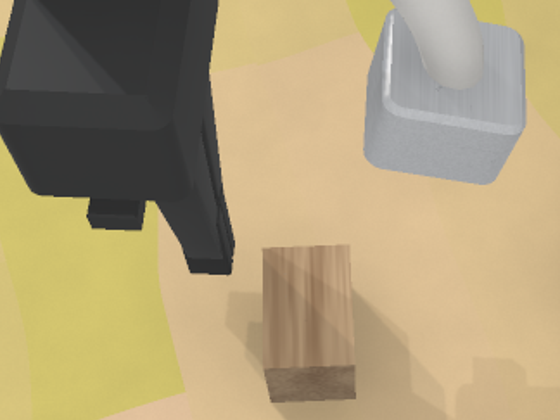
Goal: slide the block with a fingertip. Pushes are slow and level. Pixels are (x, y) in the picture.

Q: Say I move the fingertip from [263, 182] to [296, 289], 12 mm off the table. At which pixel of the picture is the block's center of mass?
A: [309, 324]

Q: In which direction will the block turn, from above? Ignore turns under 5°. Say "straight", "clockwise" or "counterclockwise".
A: straight
